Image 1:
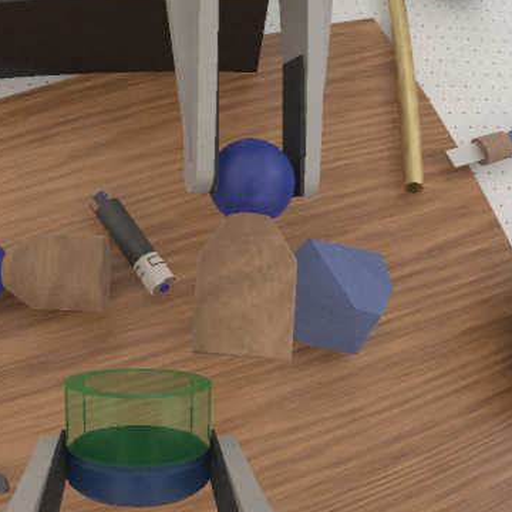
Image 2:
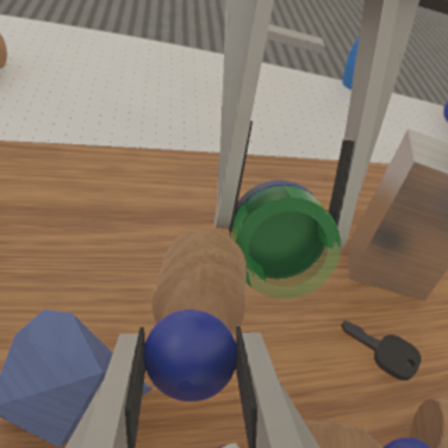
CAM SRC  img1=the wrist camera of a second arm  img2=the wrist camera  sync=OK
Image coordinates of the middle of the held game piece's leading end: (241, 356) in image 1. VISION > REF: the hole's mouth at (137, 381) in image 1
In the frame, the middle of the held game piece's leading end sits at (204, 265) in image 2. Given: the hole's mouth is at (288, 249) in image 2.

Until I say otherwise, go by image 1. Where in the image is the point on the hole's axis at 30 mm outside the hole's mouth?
(138, 256)
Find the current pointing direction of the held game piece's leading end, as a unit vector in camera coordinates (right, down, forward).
[-0.08, 0.99, -0.09]
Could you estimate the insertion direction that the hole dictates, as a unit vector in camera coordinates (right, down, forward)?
[0.00, 1.00, 0.06]
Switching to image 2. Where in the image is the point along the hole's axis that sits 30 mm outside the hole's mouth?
(306, 286)
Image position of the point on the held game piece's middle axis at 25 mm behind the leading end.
(197, 309)
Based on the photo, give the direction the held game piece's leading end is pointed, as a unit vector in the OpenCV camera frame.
[0.07, -0.35, 0.93]
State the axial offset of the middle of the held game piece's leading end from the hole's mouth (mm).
4.7
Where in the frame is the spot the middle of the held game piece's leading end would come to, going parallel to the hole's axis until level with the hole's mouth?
(204, 260)
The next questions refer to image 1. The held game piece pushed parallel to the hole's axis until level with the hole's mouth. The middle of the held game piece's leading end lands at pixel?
(240, 374)
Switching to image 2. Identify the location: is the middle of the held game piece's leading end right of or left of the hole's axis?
left
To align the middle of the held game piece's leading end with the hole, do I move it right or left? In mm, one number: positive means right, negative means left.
27.3
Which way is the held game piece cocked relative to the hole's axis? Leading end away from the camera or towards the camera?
towards
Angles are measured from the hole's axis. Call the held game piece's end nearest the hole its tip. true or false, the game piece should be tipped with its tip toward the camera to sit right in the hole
false
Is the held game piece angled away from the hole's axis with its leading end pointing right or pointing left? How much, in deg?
8° right
